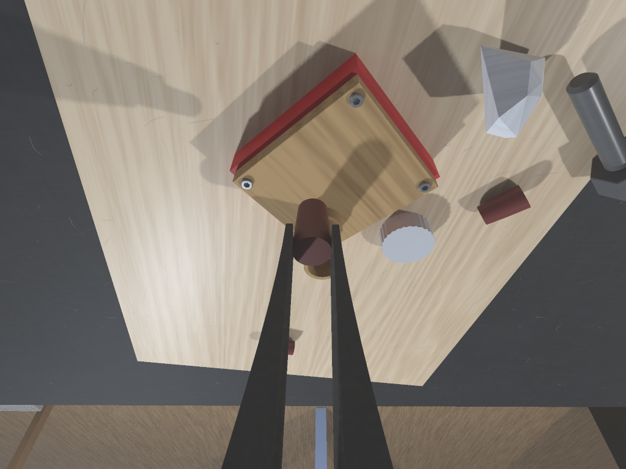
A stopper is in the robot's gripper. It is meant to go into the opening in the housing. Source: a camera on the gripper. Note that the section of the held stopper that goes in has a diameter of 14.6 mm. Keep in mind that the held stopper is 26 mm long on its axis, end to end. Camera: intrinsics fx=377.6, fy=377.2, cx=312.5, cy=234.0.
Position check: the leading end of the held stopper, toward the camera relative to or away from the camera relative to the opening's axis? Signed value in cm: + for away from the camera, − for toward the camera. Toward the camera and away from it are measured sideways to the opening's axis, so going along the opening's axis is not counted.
-3.94
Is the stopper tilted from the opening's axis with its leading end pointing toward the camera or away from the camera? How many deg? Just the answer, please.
away, 2°
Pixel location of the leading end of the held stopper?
(312, 210)
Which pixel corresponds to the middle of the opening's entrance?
(322, 267)
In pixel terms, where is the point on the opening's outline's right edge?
(337, 267)
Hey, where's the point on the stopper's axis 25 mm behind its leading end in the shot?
(311, 249)
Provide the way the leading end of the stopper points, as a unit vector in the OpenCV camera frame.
[0.01, -0.66, 0.75]
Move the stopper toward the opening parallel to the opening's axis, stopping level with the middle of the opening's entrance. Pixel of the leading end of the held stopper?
(312, 207)
